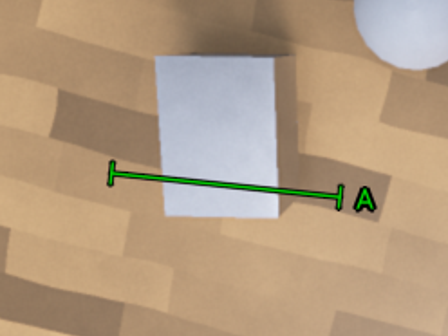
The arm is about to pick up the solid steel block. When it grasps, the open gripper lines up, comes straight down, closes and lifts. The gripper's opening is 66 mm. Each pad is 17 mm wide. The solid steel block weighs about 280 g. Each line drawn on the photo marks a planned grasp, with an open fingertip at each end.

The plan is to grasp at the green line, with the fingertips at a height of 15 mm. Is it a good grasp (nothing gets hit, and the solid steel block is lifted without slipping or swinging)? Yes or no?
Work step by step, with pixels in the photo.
Open fingertips: (111, 173) and (339, 197)
Way in: clear.
The fingers overlap it by 12 mm from their tips.
Width at the pads: 30 mm
Once gripped, the pads press on it head-on.
Weight: about 280 g
Center of mass: (233, 131), 17 mm horizontally from the middle of where it's gripped
The pads can hold that.
Answer: Yes
